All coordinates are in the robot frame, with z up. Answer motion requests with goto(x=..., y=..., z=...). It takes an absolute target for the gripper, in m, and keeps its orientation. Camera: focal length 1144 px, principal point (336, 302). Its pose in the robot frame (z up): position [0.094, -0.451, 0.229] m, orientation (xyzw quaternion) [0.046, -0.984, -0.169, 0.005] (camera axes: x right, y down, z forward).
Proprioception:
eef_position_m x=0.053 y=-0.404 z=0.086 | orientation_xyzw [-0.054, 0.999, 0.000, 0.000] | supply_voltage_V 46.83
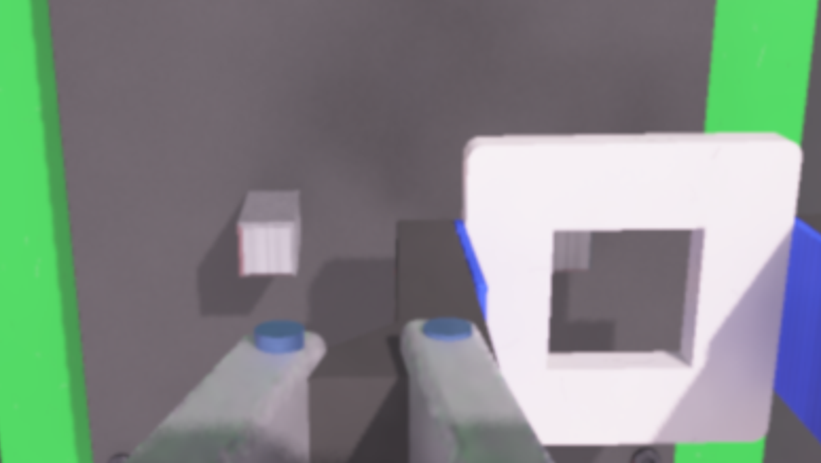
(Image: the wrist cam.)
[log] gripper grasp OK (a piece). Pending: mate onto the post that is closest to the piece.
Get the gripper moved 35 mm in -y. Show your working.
Now at x=0.053 y=-0.404 z=0.086
Move by x=0.000 y=-0.035 z=0.000
x: 0.053 + 0.000 = 0.053
y: -0.404 - 0.035 = -0.439
z: 0.086 + 0.000 = 0.086
Answer: goto(x=0.053, y=-0.439, z=0.086)

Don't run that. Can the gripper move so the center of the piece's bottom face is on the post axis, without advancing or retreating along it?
goto(x=0.055, y=-0.402, z=0.086)
